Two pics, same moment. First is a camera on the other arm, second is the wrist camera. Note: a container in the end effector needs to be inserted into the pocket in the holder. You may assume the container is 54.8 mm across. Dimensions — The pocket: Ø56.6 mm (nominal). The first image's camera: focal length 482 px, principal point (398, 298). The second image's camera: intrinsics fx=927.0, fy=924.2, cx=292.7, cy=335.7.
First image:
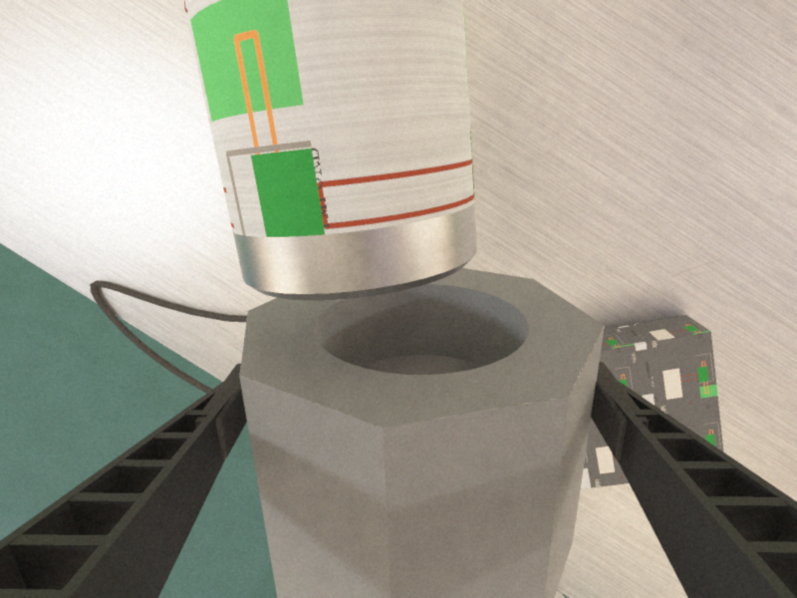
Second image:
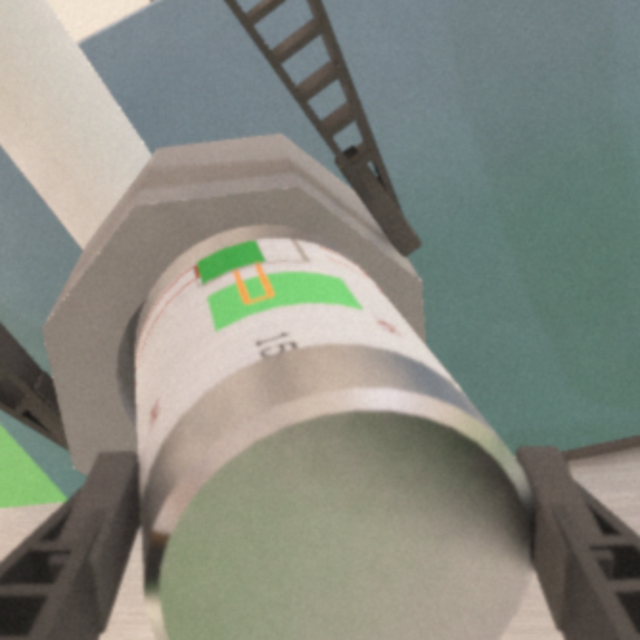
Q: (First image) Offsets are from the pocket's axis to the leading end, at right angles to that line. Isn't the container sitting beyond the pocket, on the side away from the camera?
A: No
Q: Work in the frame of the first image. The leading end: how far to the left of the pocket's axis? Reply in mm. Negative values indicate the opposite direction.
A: 14.4
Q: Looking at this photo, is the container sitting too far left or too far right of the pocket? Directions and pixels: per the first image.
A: It's sitting too far left.
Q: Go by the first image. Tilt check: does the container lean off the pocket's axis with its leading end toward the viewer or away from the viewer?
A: toward
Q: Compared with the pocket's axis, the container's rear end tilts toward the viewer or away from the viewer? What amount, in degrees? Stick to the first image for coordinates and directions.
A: 3.9° away
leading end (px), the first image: (362, 265)
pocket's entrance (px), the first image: (420, 320)
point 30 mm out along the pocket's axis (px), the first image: (419, 209)
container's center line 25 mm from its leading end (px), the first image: (347, 157)
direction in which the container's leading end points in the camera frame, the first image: [0.11, 0.95, 0.31]
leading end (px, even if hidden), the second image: (261, 344)
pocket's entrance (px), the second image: (233, 374)
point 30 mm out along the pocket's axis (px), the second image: (234, 430)
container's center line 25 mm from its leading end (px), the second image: (279, 391)
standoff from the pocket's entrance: 18.4 mm
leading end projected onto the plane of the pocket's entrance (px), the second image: (259, 315)
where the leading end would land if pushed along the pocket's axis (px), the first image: (366, 334)
